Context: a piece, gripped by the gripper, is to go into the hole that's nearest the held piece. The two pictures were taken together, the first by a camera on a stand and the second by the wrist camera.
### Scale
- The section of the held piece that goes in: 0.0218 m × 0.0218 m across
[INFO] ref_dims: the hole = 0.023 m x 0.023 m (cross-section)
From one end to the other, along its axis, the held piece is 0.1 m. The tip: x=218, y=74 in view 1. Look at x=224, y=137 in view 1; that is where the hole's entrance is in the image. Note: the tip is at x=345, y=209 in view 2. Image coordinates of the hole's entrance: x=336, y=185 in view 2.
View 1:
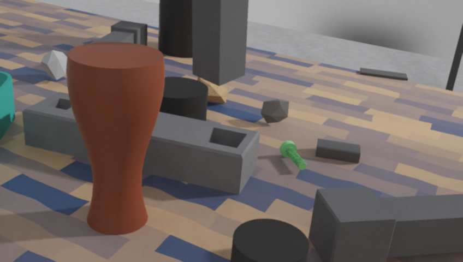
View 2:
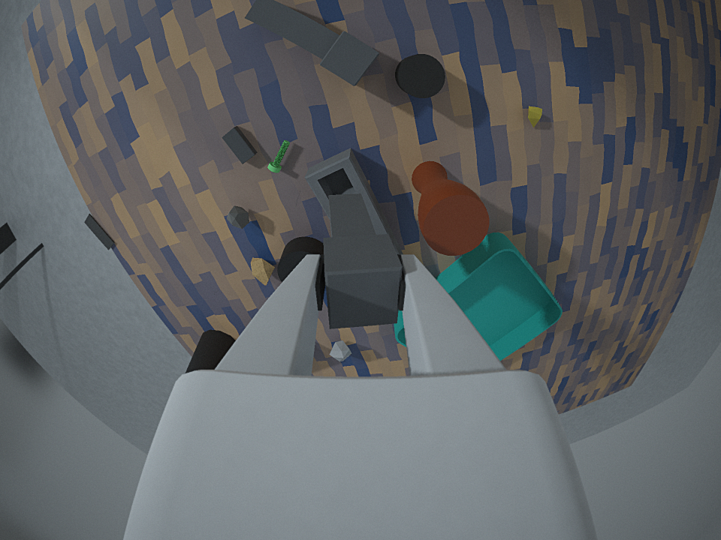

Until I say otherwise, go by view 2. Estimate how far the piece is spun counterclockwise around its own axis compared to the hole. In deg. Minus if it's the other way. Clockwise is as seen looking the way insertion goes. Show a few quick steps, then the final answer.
Across its tip, its midline runs from x=329, y=210 to x=361, y=208
Matched to the hole, that would run from x=331, y=216 to x=359, y=202
So it's rolled about 25° clockwise
Final answer: -25
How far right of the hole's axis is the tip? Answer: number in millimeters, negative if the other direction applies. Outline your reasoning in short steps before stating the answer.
Tip at x=345, y=209, hole at x=336, y=185
Gap along the axis ≈ 42.7 mm
Pushed straight in, it lands at x=347, y=187
Its miss has a component of 10.9 px right
Scale that way ≈ 1.24 px/mm
Offset = 10.9 / 1.24 = 8.8 mm
Final answer: 8.8
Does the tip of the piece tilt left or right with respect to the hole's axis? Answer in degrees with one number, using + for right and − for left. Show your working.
Tip at x=345, y=209
50 mm back along its center line: x=352, y=244
If it were straight, that would be at x=341, y=247
The difference has a component of 10.1 px right
At about 1.83 px/mm, that's 10.1 / 1.83 = 5.5 mm
Its rear end leans asin(5.5 / 50) = 6° that way, so its tip points left
Final answer: -6
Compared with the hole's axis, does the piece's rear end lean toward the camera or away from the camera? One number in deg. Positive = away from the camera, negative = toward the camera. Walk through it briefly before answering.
Tip at x=345, y=209
50 mm back along its center line: x=352, y=244
If it were straight, that would be at x=341, y=247
The difference has a component of 4.8 px toward the camera
At about 1.56 px/mm, that's 4.8 / 1.56 = 3.1 mm
Its rear end leans asin(3.1 / 50) = 4° that way, so its tip points away from the camera
Final answer: -4
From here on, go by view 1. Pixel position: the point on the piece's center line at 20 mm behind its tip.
x=219, y=42
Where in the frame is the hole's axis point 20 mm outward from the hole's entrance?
x=227, y=107
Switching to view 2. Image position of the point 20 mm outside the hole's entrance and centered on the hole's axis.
x=334, y=195
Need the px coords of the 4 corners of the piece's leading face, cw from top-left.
x=328, y=195, x=361, y=193, x=361, y=222, x=330, y=224
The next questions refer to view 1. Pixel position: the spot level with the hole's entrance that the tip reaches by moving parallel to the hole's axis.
x=213, y=140
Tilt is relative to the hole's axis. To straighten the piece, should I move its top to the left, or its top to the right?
Top to the right
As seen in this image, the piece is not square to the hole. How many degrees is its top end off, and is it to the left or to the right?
3 degrees, to the left
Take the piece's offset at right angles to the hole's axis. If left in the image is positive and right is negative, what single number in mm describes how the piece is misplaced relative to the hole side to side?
+6.7 mm
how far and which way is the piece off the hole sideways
6.7 mm left
